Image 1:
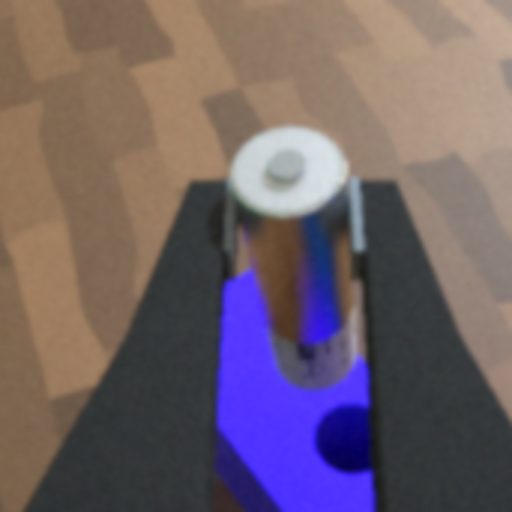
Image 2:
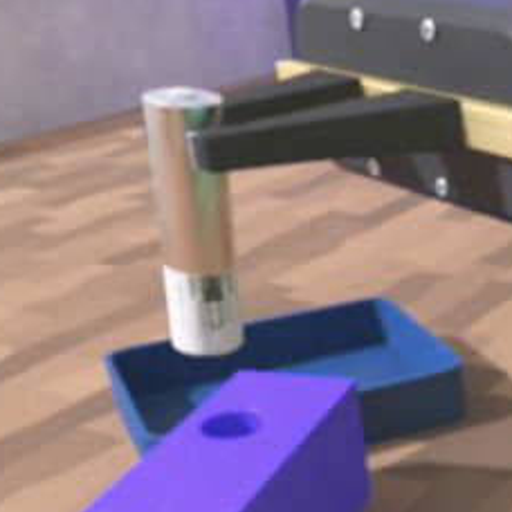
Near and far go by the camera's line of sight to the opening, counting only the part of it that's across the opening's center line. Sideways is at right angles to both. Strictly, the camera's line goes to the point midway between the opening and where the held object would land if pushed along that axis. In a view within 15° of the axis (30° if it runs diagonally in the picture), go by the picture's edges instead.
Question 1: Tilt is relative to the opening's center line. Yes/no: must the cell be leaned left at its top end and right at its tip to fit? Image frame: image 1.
no
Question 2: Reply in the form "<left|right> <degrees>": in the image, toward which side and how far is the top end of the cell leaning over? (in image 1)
left 5
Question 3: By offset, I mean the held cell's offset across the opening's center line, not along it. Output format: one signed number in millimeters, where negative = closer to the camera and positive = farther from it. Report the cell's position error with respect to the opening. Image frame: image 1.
5.0
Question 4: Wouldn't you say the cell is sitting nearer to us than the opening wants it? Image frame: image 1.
No
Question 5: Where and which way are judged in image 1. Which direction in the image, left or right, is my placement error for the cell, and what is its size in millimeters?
Left, 10.5 mm
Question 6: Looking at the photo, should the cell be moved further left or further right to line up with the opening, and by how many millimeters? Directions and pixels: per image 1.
Further right, 10.5 mm
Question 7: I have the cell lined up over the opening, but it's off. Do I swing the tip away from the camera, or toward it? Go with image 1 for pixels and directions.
Toward the camera.
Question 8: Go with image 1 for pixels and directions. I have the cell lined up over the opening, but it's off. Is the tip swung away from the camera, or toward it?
Away from the camera.
